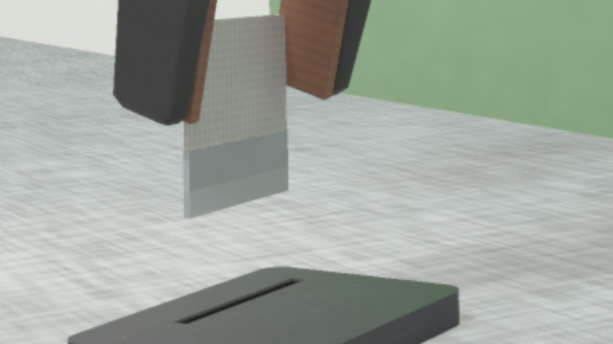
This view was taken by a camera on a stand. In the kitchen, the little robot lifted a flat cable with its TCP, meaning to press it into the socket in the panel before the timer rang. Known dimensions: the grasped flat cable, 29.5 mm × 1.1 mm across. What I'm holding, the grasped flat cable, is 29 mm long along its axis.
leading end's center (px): (238,203)
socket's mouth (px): (242,299)
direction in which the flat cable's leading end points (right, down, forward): [0.01, 1.00, 0.09]
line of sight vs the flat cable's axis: 81°
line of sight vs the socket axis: 76°
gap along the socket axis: 15 mm
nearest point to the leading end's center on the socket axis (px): (238,203)
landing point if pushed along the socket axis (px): (243,300)
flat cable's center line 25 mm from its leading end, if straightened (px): (231,42)
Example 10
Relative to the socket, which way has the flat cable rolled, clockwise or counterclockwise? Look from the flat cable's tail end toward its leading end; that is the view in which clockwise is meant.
counterclockwise
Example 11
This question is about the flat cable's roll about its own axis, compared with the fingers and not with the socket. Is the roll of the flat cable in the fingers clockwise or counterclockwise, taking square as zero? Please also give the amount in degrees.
counterclockwise, 11°
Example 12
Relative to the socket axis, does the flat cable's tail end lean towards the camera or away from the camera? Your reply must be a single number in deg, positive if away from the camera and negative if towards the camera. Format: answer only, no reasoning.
1
